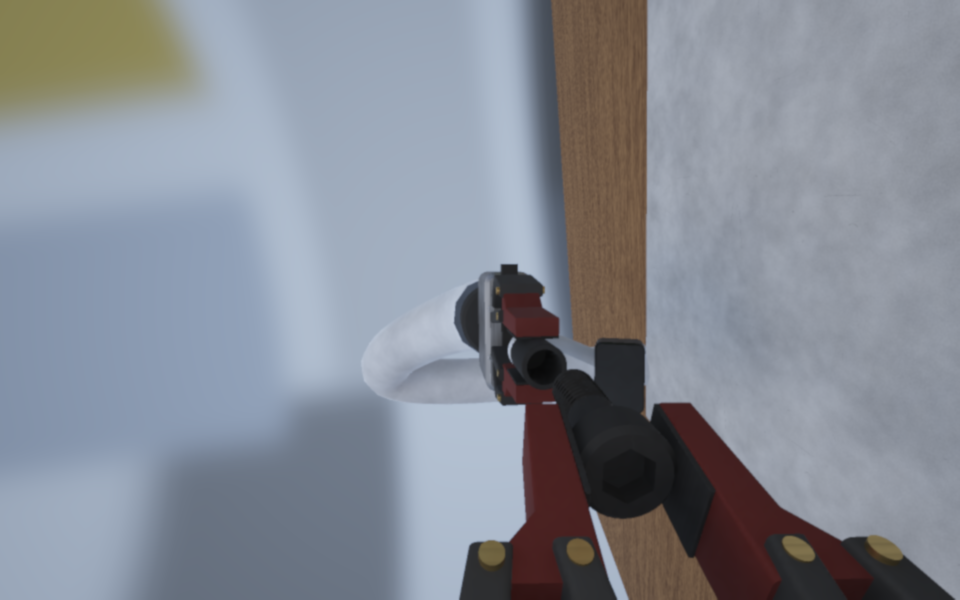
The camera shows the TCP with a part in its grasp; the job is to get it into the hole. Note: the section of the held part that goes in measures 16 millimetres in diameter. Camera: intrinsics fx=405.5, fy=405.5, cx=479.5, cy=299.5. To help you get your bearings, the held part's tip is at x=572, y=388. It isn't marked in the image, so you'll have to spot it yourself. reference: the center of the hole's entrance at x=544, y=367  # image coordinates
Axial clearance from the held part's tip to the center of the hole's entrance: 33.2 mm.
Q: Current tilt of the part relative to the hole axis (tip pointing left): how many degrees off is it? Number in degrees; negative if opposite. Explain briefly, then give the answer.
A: Tip at x=572, y=388
50 mm back along its center line: x=620, y=463
If it were straight, that would be at x=635, y=446
The difference has a component of 13.9 px left
At about 3.86 px/mm, that's 13.9 / 3.86 = 3.6 mm
Its rear end leans asin(3.6 / 50) = 4° that way, so its tip points right
Final answer: -4
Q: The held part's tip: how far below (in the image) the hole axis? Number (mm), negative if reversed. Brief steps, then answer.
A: Tip at x=572, y=388, hole at x=544, y=367
Gap along the axis ≈ 33.2 mm
Pushed straight in, it lands at x=549, y=366
Its miss has a component of 0.4 px toward the top of the picture
Scale that way ≈ 2.17 px/mm
Offset = 0.4 / 2.17 = 0.2 mm
Final answer: -0.2
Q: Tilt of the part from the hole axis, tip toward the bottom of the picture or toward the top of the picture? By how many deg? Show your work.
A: Tip at x=572, y=388
50 mm back along its center line: x=620, y=463
If it were straight, that would be at x=635, y=446
The difference has a component of 17.4 px toward the bottom of the picture
At about 3.88 px/mm, that's 17.4 / 3.88 = 4.5 mm
Its rear end leans asin(4.5 / 50) = 5° that way, so its tip points toward the top of the picture
Final answer: 5° up
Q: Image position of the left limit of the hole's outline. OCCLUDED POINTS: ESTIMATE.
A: x=526, y=367
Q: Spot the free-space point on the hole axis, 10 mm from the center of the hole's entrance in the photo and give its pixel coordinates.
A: x=550, y=372
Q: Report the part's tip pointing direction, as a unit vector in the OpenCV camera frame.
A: [-0.01, -0.16, 0.99]
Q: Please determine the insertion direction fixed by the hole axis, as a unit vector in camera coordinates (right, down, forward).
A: [-0.09, -0.07, 0.99]
